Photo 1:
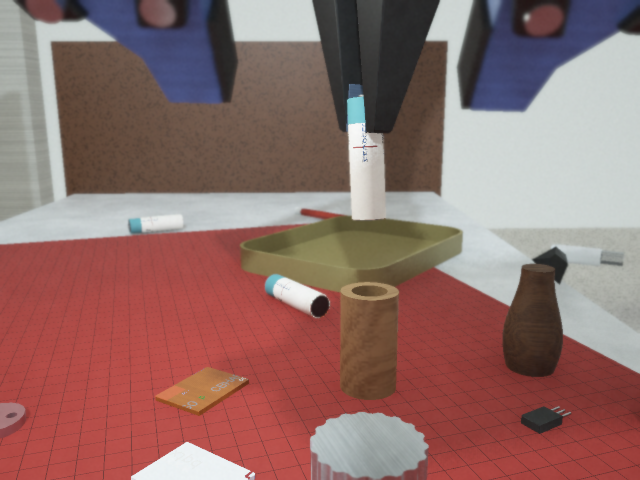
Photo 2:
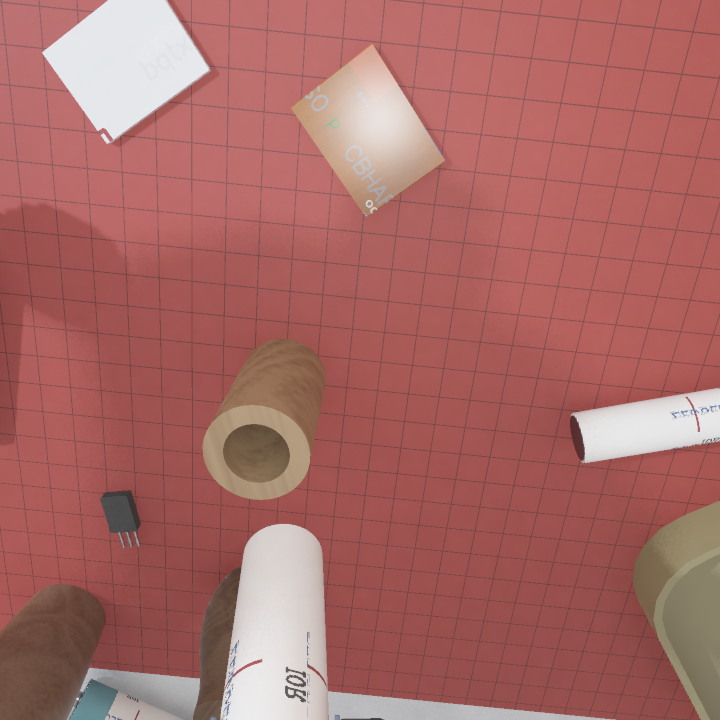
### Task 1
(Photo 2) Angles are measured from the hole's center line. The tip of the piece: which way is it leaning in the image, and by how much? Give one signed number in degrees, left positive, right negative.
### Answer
6°

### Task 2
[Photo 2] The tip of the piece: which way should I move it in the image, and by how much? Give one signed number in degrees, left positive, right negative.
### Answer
-6°

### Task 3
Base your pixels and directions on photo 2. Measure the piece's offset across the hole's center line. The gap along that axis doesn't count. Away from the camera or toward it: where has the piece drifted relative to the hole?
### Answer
Away from it

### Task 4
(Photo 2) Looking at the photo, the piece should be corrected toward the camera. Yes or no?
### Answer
Yes

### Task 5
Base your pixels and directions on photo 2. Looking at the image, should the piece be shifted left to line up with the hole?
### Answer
Yes

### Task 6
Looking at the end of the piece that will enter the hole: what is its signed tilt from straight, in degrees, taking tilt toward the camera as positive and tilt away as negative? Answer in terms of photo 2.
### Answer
-2°

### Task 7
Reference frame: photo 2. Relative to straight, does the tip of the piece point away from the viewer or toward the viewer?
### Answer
away

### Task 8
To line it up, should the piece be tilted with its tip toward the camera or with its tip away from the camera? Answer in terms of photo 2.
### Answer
Tilt it 2° with its tip toward the camera.
